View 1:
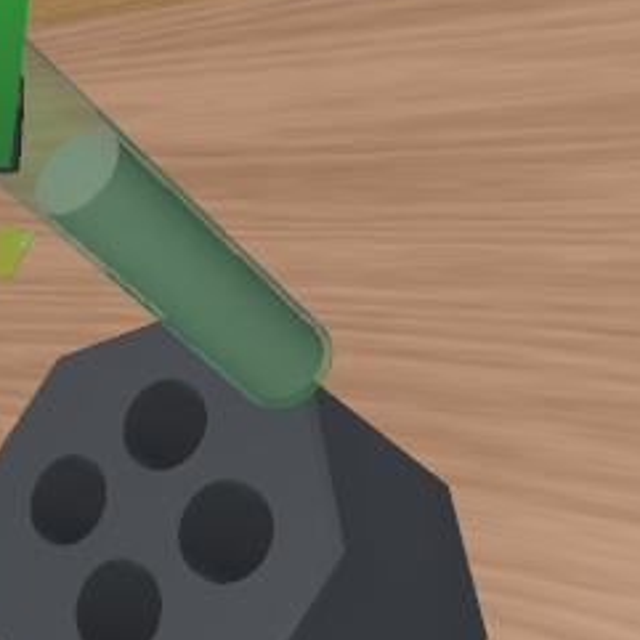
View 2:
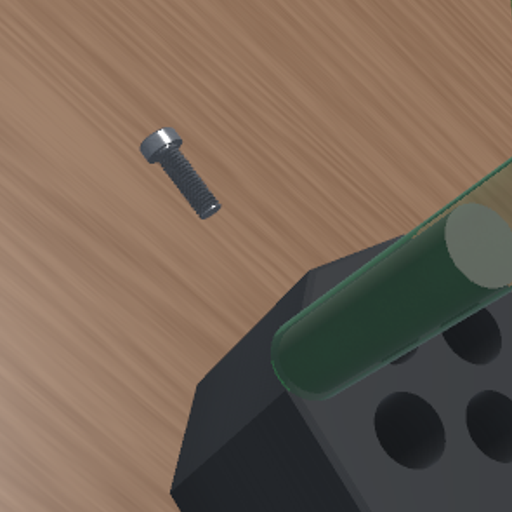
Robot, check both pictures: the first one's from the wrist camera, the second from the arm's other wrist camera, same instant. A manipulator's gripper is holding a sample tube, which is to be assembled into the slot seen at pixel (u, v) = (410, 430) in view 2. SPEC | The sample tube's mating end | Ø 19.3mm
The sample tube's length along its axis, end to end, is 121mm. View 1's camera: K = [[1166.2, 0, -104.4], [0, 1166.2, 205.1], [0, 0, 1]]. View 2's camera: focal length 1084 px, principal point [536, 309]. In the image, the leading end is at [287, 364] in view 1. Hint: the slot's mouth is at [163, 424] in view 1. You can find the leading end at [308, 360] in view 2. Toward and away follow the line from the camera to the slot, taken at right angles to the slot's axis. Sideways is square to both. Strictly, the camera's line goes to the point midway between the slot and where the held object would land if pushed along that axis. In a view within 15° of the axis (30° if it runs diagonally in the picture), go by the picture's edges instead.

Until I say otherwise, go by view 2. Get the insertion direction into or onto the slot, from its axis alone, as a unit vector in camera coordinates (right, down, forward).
[-0.61, 0.45, 0.66]

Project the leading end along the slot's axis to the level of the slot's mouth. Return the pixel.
[287, 379]

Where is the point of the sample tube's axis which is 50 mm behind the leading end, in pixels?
[432, 278]

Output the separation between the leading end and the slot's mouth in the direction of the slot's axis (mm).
10 mm

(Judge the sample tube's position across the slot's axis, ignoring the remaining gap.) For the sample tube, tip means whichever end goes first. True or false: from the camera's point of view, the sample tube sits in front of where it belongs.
True

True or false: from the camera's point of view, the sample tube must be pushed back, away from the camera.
True

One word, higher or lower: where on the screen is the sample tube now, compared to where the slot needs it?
higher

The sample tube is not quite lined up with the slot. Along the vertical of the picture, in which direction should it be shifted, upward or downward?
Downward

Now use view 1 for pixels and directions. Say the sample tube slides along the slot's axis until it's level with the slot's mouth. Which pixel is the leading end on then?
[312, 383]

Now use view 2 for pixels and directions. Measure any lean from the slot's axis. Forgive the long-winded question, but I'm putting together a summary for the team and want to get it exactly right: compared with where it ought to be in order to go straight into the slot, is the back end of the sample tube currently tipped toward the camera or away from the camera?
Toward

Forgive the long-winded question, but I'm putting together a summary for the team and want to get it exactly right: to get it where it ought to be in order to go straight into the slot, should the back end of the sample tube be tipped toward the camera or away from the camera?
Away

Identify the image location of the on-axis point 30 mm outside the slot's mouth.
[481, 379]

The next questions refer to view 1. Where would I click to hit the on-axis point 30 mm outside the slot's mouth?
[82, 372]

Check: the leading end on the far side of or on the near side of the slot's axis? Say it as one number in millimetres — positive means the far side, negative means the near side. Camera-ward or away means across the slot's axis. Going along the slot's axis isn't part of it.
-23

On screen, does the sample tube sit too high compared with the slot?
Yes

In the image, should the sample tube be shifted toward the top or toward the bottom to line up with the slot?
Toward the bottom
